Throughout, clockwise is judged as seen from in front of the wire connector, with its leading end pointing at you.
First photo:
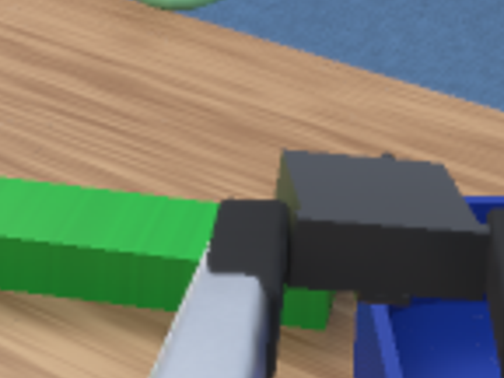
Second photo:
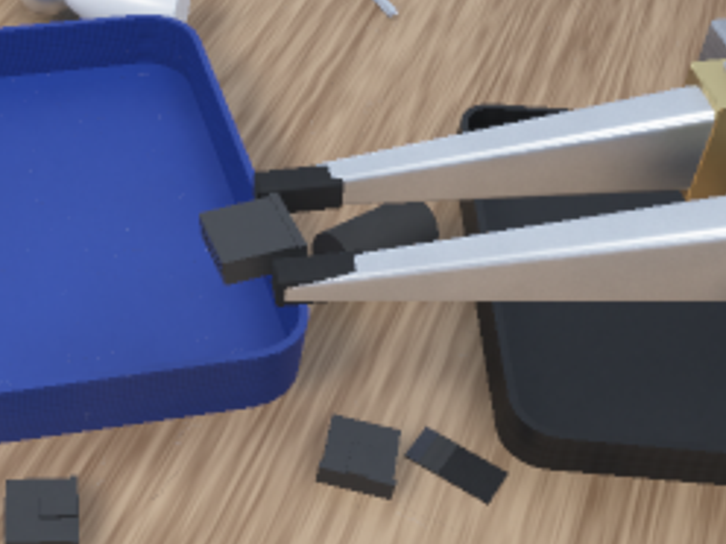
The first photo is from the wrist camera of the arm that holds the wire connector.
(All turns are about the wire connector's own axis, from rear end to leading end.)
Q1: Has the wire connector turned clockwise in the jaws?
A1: No
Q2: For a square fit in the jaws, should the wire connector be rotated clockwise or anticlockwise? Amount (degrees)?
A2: 6.8 degrees clockwise
